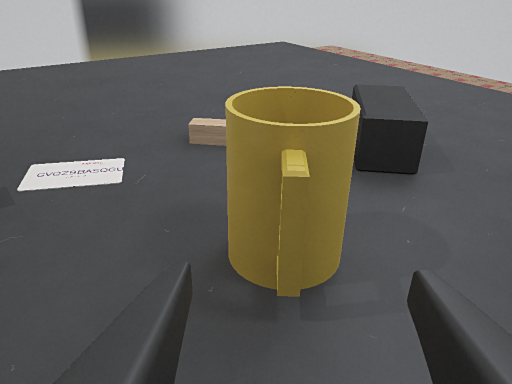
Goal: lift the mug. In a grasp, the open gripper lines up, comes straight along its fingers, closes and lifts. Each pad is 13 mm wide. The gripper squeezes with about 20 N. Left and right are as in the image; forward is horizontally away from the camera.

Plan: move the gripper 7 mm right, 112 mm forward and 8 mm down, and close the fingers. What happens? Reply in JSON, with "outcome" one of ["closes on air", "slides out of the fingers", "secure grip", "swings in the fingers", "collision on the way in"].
{"outcome": "secure grip"}

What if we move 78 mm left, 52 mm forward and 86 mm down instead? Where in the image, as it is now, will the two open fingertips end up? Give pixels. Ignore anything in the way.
(53, 347) and (177, 351)

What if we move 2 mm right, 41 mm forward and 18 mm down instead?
(213, 244) and (371, 249)

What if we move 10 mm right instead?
(227, 279) and (446, 286)

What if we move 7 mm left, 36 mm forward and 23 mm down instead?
(188, 265) and (348, 271)

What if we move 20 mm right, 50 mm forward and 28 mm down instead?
(261, 252) and (407, 257)
